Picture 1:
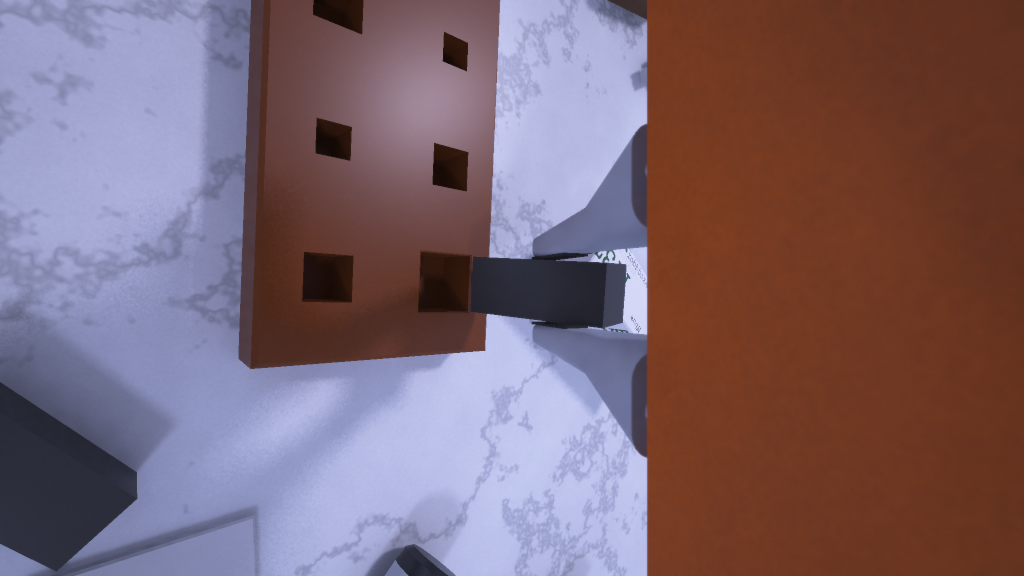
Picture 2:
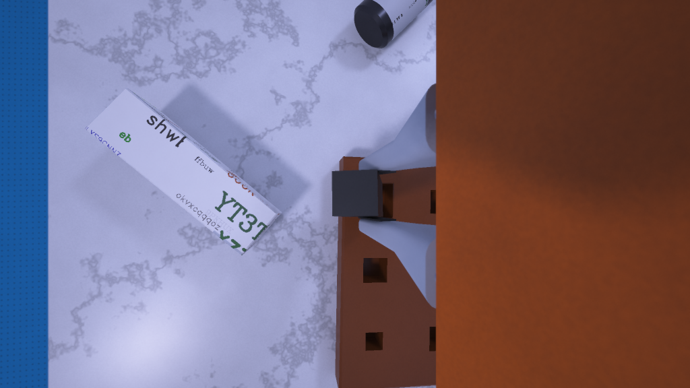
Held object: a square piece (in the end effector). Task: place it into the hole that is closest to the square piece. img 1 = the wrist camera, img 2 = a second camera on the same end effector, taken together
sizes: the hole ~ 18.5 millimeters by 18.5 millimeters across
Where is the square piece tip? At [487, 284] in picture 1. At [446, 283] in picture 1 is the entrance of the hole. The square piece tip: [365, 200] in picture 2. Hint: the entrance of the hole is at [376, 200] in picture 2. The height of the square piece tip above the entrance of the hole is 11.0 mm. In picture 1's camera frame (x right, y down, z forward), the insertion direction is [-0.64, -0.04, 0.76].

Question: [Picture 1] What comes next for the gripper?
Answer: Tilt the square piece's rear end 18° toward the camera, pivoting on its tip. Shift the square piece 8.2 mm toward the camera. Then guide it straight in.
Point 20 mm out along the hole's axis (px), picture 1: [483, 284]
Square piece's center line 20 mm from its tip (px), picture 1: [544, 288]
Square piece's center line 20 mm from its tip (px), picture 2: [361, 197]
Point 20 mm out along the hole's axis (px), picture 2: [387, 199]
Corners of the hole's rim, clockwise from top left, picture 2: [359, 182], [393, 183], [392, 218], [358, 217]
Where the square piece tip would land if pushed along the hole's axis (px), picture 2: [361, 200]
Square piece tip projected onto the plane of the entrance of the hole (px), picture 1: [467, 283]
